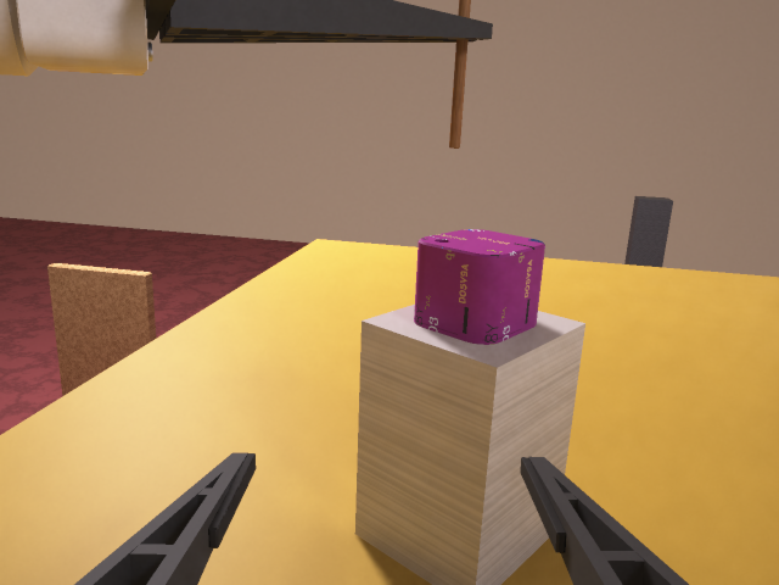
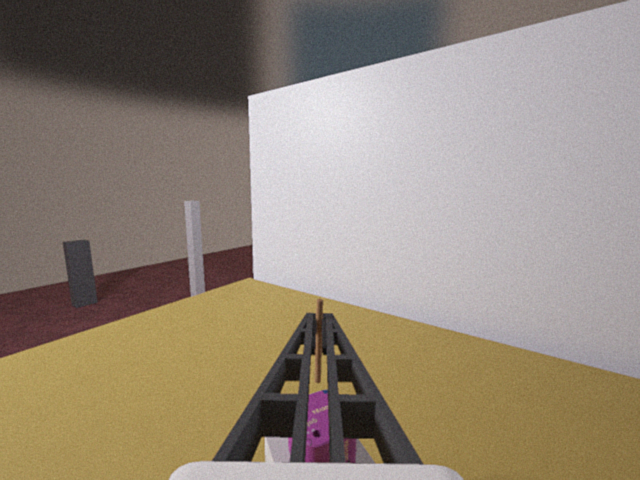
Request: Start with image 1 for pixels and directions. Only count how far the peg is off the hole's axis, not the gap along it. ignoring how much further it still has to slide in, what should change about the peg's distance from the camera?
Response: make it closer
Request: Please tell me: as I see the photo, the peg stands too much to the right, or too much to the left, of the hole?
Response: Too much to the right
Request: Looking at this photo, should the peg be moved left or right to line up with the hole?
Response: It should be moved left.
